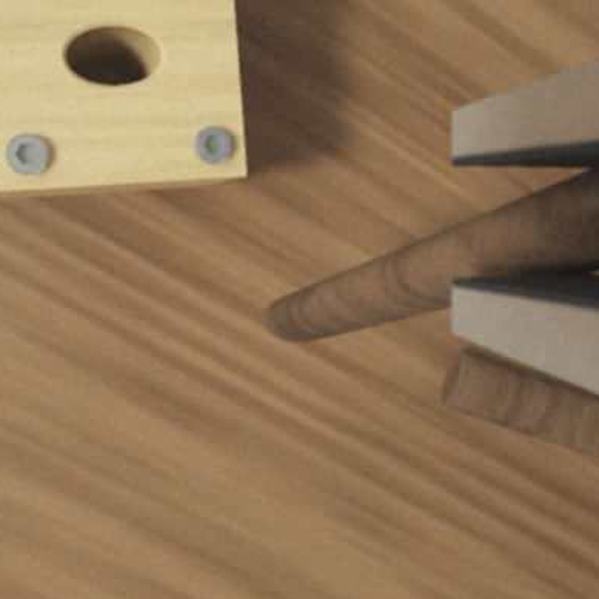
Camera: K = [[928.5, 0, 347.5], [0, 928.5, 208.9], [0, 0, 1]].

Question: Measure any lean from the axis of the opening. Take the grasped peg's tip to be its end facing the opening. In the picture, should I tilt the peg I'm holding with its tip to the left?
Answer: No
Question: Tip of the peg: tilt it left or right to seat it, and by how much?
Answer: Right by 2°
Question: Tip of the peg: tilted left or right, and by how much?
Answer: Left by 2°
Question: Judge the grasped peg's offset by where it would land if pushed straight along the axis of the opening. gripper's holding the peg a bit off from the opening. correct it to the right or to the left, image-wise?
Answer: to the left
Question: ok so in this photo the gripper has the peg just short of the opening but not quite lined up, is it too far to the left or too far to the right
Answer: too far to the right
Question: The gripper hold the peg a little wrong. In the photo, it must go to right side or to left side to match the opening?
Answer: Left side
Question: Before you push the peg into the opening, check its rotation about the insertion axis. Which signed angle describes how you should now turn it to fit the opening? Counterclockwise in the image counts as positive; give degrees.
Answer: +4°
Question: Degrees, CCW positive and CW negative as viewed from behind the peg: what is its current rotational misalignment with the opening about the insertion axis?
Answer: -4°
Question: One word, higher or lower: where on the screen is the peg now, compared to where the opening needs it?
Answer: lower
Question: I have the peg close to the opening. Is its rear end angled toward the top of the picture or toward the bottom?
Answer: Top
